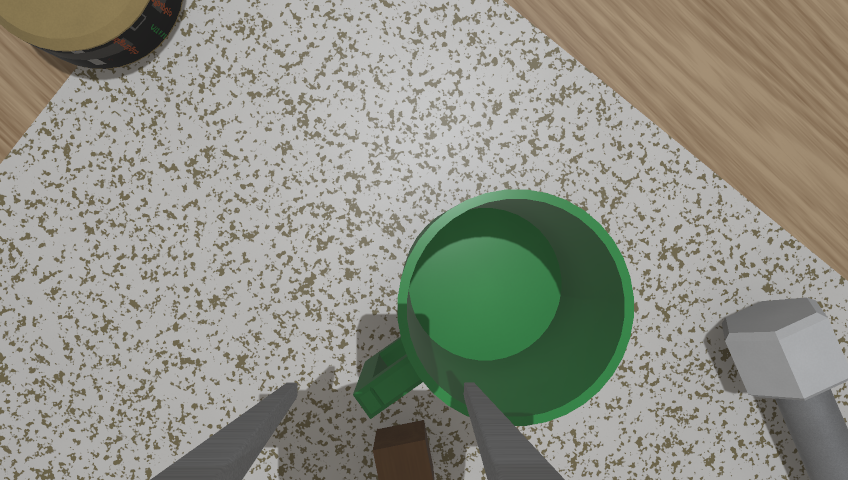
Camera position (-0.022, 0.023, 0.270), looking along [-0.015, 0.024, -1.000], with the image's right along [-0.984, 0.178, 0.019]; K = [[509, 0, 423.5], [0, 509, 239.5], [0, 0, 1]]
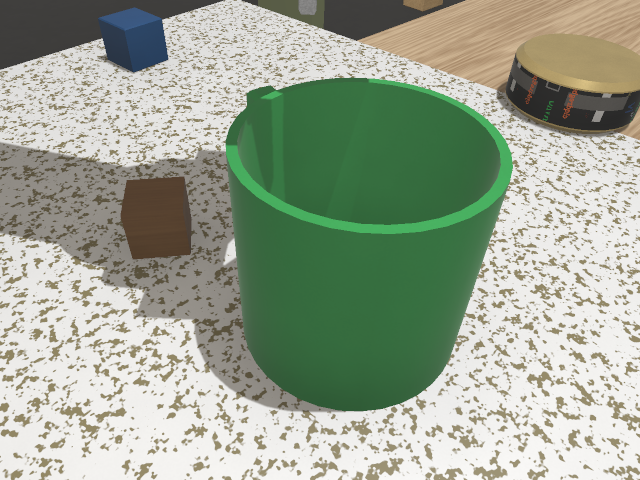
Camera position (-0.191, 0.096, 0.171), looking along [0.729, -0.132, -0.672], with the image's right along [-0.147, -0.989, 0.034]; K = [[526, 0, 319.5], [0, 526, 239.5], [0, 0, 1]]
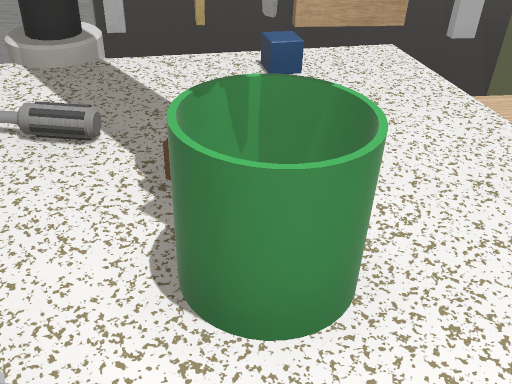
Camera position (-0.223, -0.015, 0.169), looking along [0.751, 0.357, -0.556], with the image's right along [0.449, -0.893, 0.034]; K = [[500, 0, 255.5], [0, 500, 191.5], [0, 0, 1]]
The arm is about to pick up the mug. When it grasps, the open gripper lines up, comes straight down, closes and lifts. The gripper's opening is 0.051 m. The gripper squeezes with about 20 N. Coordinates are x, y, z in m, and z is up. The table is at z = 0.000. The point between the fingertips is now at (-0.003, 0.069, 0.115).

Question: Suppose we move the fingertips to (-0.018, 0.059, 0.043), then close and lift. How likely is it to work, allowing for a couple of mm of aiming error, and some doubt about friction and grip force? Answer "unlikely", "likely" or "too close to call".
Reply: likely
